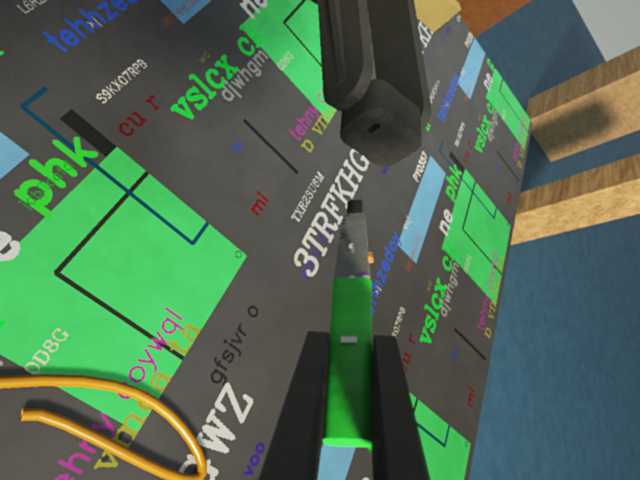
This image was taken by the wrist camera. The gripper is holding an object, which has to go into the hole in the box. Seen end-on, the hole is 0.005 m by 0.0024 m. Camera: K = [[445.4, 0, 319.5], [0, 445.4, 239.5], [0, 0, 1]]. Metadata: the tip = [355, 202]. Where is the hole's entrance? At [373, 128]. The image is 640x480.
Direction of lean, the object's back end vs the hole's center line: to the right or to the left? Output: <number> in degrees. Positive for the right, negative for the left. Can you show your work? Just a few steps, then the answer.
Tip at [355, 202]
50 mm back along its center line: [350, 364]
If it were straight, that would be at [347, 373]
The difference has a component of 2.8 px to the right
At about 4.33 px/mm, that's 2.8 / 4.33 = 0.6 mm
Its back end leans asin(0.6 / 50) = 1° that way, so its tip points to the left
Final answer: 1
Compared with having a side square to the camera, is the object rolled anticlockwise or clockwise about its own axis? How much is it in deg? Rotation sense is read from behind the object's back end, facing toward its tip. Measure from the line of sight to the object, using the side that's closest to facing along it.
anticlockwise, 8°
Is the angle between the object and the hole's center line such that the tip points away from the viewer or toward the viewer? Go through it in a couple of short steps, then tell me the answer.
Tip at [355, 202]
50 mm back along its center line: [350, 364]
If it were straight, that would be at [347, 373]
The difference has a component of 7.0 px toward the viewer
At about 1.16 px/mm, that's 7.0 / 1.16 = 6.0 mm
Its back end leans asin(6.0 / 50) = 7° that way, so its tip points away from the viewer
Final answer: away
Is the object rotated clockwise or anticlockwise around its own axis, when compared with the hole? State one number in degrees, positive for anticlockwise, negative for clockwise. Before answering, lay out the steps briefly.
Across its tip, its midline runs from [347, 202] to [362, 201]
Matched to the hole, that would run from [349, 205] to [360, 198]
So it's rolled about 39° clockwise
Final answer: -39
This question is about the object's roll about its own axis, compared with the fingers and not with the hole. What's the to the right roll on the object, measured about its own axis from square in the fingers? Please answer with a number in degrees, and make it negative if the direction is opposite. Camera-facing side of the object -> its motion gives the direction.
-9
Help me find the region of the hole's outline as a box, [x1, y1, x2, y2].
[366, 123, 380, 133]
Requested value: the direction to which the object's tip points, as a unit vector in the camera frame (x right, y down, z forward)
[0.07, -0.79, 0.61]
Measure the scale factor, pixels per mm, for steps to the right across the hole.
3.1
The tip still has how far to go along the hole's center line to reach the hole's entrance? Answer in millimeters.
29.8 mm
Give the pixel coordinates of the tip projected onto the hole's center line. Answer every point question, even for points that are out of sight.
[372, 202]
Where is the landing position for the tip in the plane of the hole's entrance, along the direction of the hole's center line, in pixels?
[358, 128]
